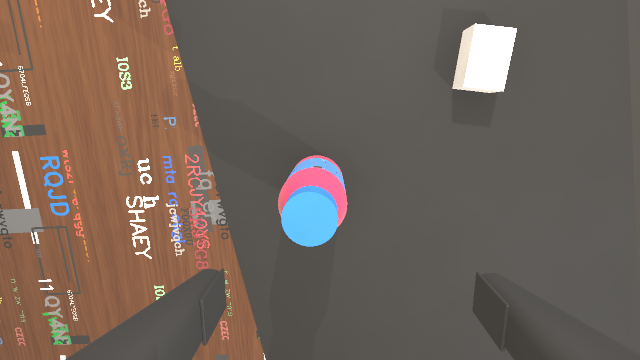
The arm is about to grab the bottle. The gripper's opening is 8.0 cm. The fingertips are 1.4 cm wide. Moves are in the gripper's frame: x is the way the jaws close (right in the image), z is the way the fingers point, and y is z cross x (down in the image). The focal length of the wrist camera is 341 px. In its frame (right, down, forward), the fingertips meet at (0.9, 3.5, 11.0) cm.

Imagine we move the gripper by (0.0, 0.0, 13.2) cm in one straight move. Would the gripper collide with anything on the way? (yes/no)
yes

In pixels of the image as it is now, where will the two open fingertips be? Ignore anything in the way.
(281, 192) and (395, 193)

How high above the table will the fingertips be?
1.8 cm

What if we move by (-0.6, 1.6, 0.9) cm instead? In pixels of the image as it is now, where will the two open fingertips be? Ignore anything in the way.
(219, 317) and (443, 321)

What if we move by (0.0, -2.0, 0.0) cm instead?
(221, 229) and (480, 231)

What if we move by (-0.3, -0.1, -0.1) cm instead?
(216, 286) and (467, 290)

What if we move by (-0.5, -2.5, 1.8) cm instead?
(223, 200) and (445, 202)

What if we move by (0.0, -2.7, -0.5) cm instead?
(215, 214) and (489, 216)
